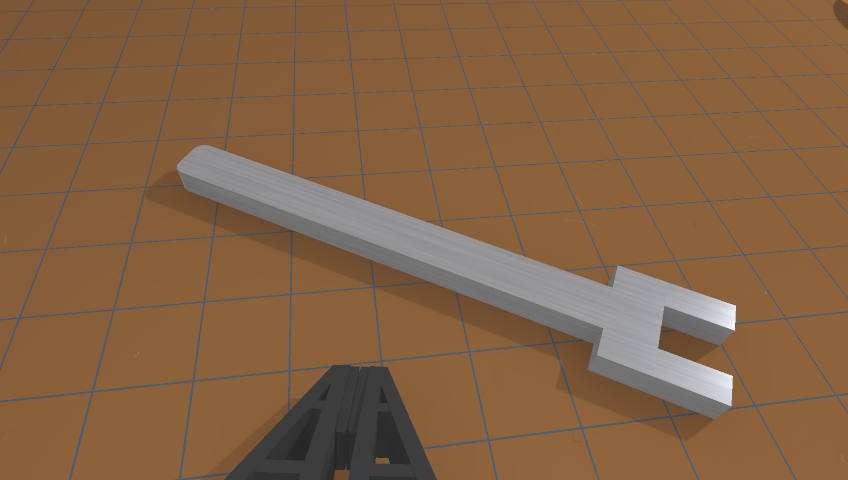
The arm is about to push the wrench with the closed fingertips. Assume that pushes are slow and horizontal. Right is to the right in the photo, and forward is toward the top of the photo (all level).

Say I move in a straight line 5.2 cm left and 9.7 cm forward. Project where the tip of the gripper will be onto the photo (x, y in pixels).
(235, 123)

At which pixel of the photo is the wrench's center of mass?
(452, 260)

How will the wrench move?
It slides, and turns clockwise by about 15° (seen from above).

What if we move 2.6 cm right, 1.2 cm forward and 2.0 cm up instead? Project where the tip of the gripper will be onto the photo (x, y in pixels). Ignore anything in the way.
(472, 300)
